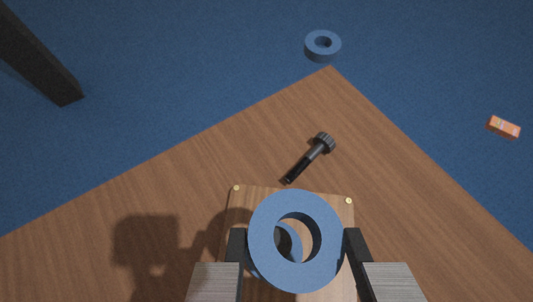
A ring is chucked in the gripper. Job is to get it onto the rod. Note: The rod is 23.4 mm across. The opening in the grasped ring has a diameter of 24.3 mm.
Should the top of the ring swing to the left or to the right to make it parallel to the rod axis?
left

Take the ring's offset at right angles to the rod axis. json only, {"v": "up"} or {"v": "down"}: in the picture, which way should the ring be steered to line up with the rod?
{"v": "up"}

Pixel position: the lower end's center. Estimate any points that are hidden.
[291, 240]

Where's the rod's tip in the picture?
[275, 242]

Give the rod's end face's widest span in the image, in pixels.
30 px

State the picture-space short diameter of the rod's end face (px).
29 px

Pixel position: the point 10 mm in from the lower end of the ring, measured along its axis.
[295, 237]

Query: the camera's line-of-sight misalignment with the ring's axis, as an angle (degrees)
15.3 deg

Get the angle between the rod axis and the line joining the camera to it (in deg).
7.5 deg

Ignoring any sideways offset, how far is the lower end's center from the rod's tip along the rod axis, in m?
Unclear from nearly end-on: roughly 0.028 to 0.047 m. A side view would settle it.

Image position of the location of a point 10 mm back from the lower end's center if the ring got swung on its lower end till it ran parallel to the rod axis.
[292, 237]

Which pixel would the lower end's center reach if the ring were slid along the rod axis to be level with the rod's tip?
[286, 247]

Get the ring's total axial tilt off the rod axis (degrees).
8.0 deg

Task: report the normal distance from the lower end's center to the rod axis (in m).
0.008 m
